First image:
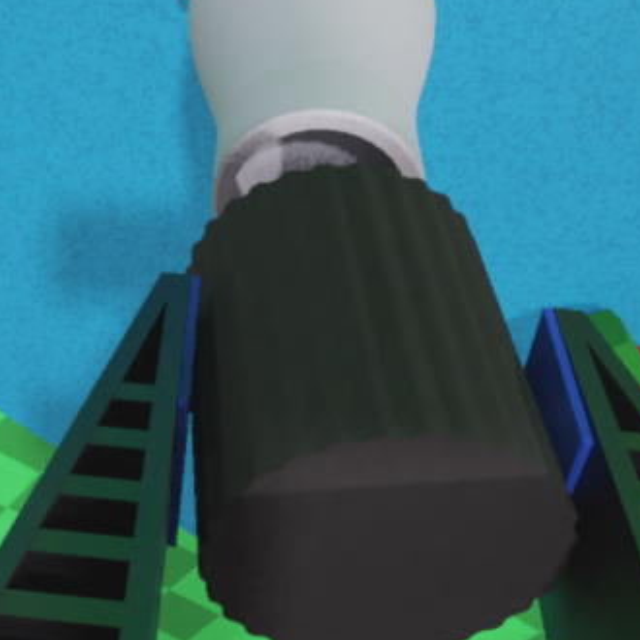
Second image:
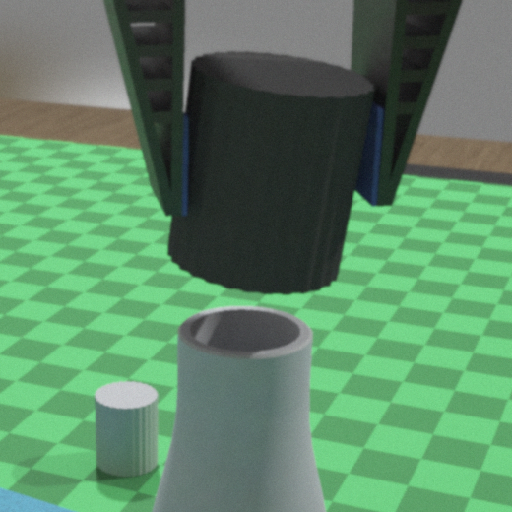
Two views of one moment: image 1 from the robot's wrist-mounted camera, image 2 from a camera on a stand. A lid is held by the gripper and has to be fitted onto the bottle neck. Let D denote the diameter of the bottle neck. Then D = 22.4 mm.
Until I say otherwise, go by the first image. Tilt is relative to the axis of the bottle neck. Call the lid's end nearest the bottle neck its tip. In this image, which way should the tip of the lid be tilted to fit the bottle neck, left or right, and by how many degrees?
Right, 6 degrees

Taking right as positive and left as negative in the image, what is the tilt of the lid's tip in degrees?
-6°

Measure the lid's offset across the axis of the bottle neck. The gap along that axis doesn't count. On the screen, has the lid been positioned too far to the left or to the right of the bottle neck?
It has been positioned too far to the right.

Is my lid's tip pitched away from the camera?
No.
